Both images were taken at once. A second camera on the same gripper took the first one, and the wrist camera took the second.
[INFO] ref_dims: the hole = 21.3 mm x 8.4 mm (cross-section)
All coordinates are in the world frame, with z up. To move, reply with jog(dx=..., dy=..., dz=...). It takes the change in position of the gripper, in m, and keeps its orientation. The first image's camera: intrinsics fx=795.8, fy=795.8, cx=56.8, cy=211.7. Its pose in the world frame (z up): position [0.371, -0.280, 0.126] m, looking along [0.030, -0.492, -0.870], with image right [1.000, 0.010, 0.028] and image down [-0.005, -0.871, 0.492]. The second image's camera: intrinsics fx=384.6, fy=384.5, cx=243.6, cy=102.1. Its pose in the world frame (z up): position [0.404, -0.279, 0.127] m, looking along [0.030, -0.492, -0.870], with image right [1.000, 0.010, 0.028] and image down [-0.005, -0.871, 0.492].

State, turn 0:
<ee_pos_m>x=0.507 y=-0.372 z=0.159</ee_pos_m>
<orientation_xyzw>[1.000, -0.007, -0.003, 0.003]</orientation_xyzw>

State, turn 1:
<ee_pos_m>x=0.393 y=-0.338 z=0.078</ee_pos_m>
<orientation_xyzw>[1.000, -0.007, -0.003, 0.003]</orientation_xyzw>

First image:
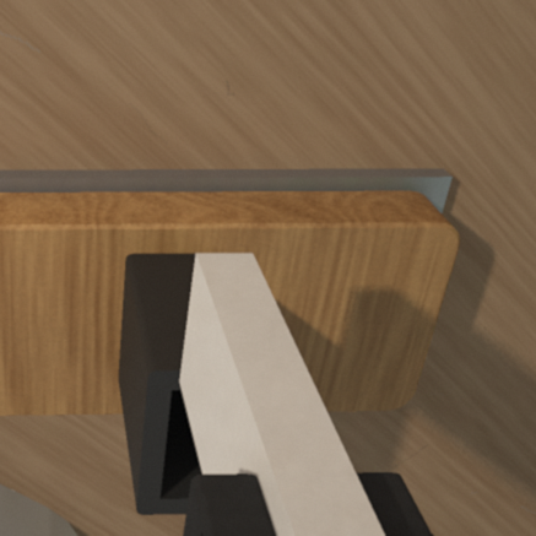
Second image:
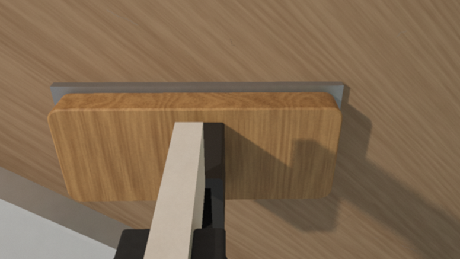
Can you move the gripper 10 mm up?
jog(dx=0.000, dy=0.000, dz=0.010)
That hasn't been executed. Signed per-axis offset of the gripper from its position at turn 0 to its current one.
x=-0.114 y=0.034 z=-0.081
